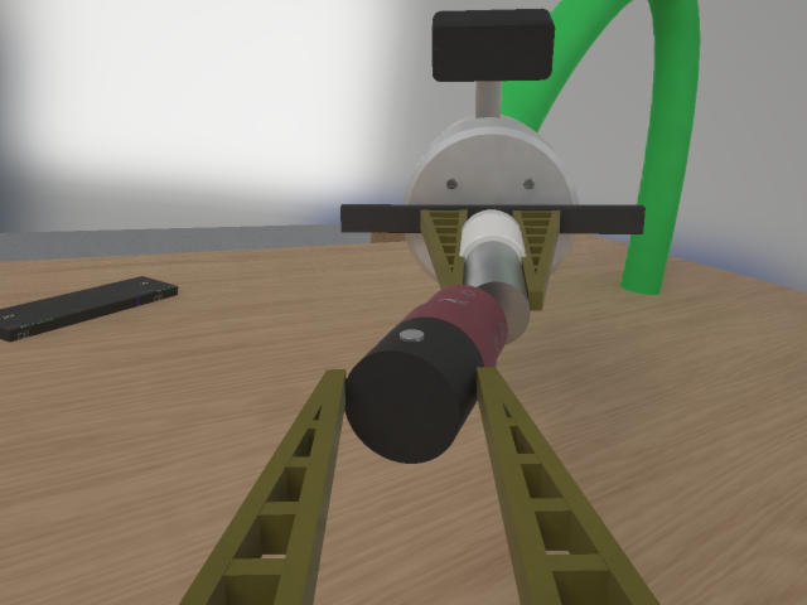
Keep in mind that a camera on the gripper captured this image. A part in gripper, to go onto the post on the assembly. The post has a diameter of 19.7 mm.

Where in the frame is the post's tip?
x=495, y=314
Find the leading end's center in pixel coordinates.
x=464, y=326
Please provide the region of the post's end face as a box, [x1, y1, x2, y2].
[461, 281, 529, 346]
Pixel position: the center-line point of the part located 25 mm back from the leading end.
x=437, y=360
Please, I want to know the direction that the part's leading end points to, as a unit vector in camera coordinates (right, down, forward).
[0.34, -0.31, 0.89]
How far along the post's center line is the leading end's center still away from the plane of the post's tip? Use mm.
11 mm
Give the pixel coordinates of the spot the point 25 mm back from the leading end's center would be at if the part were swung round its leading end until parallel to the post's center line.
x=463, y=361
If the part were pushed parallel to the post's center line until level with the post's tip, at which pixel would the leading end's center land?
x=465, y=313
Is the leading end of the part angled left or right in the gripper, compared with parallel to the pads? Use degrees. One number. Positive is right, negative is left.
20
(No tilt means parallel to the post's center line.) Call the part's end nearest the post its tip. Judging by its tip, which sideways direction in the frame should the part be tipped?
Left
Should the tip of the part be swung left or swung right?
It should be swung left.
